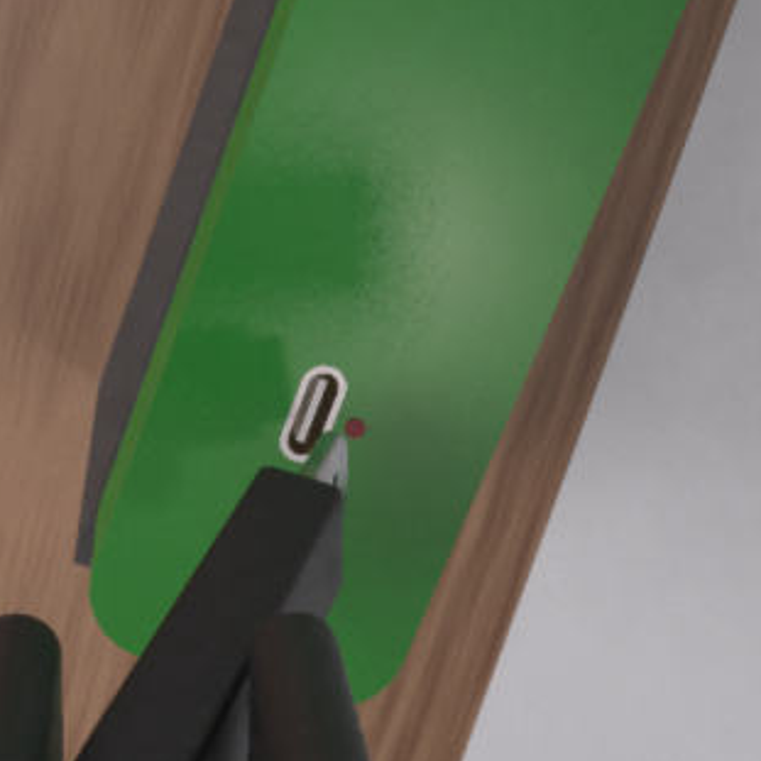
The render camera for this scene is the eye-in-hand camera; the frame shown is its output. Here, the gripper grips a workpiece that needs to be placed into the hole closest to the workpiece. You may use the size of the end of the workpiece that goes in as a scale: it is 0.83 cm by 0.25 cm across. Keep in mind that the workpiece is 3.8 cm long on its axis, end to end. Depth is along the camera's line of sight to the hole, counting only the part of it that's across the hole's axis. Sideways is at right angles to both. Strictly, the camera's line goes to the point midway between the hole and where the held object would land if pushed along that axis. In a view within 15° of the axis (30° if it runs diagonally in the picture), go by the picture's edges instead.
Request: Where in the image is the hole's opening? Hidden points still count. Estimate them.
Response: (312, 414)
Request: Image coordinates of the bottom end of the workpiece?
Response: (334, 467)
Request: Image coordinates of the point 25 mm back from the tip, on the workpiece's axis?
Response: (203, 703)
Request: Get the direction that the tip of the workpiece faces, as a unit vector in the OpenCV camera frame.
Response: [0.47, -0.44, 0.76]
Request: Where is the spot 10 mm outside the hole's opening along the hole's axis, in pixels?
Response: (329, 459)
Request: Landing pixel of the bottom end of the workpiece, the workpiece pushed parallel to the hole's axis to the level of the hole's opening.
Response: (312, 407)
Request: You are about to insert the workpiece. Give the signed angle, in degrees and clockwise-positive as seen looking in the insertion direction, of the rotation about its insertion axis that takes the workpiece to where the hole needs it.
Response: +19°
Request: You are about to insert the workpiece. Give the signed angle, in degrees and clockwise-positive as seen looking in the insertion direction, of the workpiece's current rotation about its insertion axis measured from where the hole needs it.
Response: -19°
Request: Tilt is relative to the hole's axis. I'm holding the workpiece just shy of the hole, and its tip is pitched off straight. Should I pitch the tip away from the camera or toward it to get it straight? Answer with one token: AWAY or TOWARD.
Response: AWAY
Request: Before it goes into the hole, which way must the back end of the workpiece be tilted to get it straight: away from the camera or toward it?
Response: The back end must be tilted 7° toward the camera.
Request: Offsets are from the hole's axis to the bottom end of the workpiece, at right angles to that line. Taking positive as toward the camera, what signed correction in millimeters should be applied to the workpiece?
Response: -0.7 mm
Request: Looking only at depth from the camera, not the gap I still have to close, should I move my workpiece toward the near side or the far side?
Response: Toward the far side.
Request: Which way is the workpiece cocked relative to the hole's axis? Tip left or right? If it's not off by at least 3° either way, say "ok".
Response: right
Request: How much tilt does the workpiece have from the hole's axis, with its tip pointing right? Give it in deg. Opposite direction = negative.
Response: 33
